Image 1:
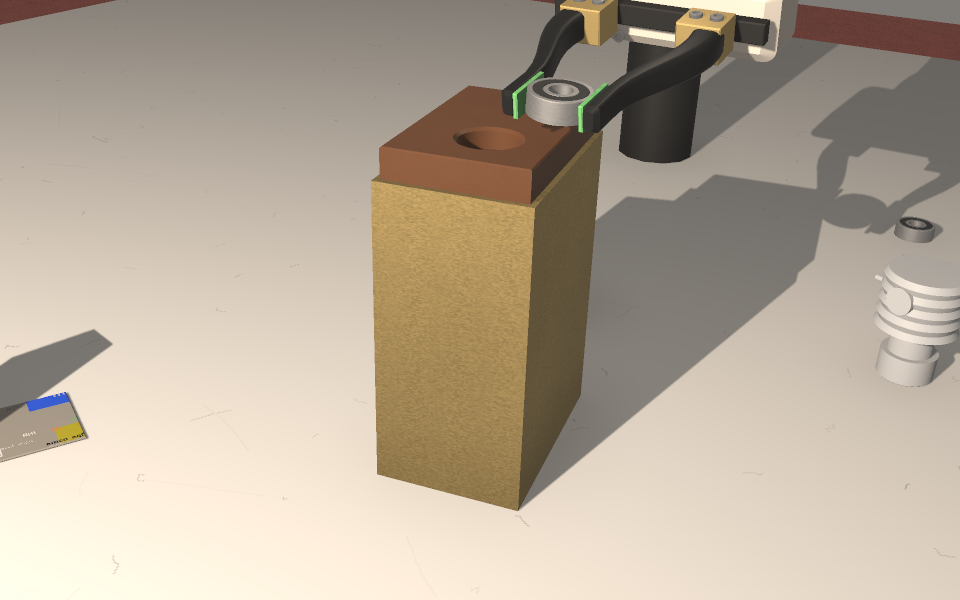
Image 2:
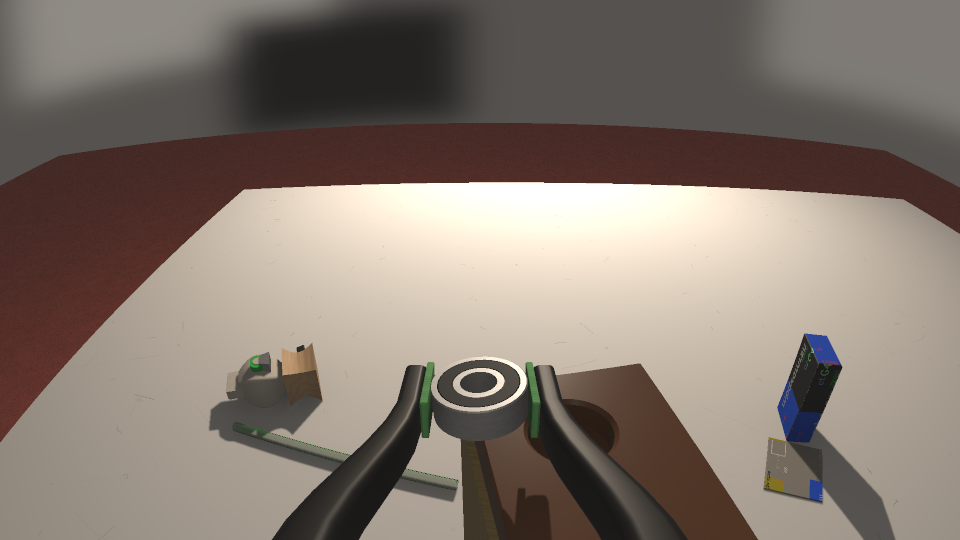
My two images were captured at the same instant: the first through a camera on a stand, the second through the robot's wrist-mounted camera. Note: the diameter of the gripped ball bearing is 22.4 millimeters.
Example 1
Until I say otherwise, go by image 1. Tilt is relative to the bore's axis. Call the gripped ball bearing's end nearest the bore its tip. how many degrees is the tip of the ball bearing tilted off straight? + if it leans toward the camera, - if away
-6°
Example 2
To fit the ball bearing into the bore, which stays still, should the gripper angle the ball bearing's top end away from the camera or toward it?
Angle the top end 6 degrees away from the camera.
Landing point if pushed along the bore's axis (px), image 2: (481, 445)
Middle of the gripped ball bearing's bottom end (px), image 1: (558, 112)
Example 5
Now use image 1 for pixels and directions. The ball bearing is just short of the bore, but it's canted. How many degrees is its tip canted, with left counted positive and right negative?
+2°
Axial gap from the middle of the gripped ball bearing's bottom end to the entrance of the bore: 12 mm
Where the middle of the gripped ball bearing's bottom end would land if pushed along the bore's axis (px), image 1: (556, 147)
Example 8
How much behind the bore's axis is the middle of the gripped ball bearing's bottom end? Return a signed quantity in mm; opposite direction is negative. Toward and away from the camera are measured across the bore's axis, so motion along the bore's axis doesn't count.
-6
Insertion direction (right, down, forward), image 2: [0.00, 0.89, 0.45]
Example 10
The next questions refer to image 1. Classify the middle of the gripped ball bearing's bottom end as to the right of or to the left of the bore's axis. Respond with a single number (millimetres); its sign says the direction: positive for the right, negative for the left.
23
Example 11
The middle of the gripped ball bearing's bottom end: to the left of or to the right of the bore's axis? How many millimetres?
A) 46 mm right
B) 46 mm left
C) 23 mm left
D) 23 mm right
D
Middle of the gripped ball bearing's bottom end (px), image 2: (481, 409)
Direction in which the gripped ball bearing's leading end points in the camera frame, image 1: [-0.06, 0.84, 0.54]
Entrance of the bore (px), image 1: (489, 138)
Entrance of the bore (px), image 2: (571, 430)
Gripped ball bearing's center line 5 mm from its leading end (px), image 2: (479, 392)
